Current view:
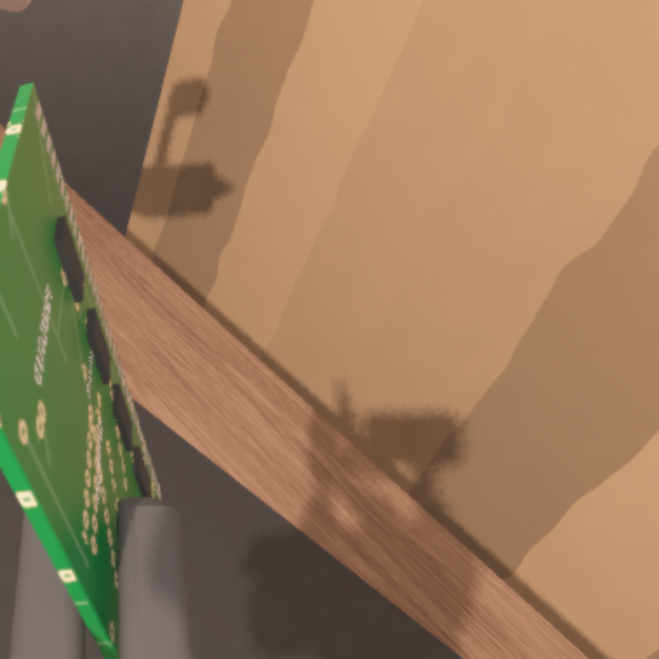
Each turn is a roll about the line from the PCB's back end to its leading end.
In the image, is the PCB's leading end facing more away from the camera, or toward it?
away

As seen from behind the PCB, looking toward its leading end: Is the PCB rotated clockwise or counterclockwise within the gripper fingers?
counterclockwise
